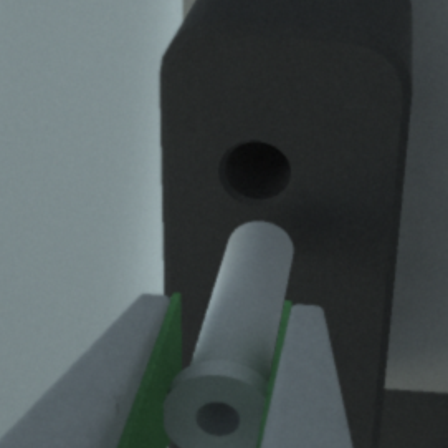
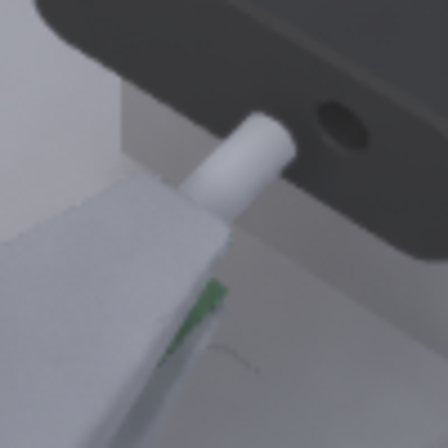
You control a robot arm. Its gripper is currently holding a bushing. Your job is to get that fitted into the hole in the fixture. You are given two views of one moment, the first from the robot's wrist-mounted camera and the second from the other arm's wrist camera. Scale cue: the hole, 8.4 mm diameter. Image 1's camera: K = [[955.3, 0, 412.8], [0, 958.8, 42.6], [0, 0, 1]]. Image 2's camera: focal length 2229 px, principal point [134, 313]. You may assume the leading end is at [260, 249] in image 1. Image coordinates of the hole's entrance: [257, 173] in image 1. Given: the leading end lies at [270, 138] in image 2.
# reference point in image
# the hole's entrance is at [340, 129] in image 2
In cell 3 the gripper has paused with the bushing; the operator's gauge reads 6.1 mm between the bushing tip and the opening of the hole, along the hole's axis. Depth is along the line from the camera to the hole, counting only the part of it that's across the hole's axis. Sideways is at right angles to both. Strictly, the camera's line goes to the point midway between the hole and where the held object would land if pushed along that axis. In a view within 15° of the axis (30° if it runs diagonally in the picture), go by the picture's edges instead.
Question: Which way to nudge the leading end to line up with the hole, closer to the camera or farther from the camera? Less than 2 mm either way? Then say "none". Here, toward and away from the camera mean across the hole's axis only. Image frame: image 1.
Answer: closer

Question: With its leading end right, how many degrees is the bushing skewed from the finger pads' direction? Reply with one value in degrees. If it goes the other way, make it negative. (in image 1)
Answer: 0

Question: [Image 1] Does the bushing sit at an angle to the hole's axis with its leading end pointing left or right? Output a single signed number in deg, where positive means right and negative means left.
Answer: 0

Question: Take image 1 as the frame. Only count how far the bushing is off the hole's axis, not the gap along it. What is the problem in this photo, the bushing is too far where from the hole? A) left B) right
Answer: B

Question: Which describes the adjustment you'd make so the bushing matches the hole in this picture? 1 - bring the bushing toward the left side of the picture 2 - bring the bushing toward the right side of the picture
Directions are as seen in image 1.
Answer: 1
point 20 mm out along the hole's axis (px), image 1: [228, 271]
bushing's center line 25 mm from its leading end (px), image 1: [223, 398]
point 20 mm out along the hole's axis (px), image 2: [250, 223]
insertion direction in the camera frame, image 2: [0.62, -0.65, 0.44]
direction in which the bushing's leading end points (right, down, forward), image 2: [0.62, -0.65, 0.44]
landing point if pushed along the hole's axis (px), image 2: [297, 110]
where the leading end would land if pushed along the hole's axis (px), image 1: [267, 221]

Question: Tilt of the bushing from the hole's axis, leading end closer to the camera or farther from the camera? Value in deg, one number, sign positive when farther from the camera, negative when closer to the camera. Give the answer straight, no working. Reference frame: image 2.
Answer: 0
